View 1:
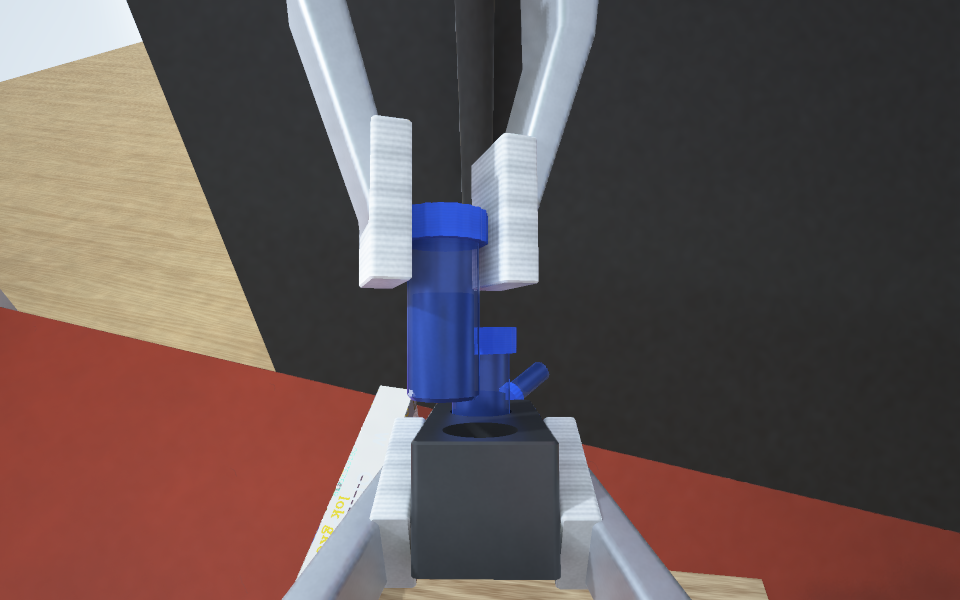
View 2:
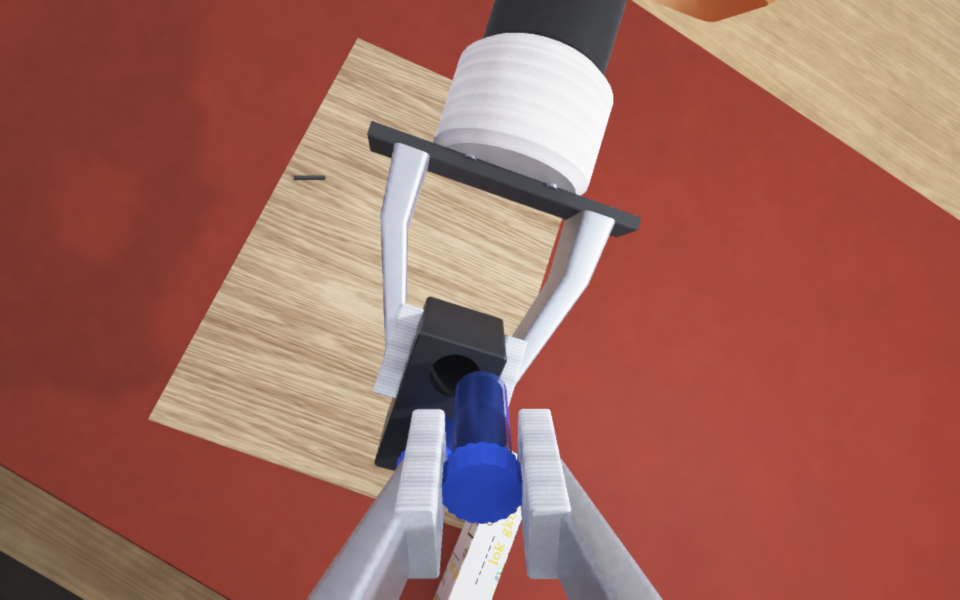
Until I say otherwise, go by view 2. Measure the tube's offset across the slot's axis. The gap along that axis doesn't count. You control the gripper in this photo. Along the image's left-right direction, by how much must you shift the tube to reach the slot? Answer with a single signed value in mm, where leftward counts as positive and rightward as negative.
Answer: +9.3 mm
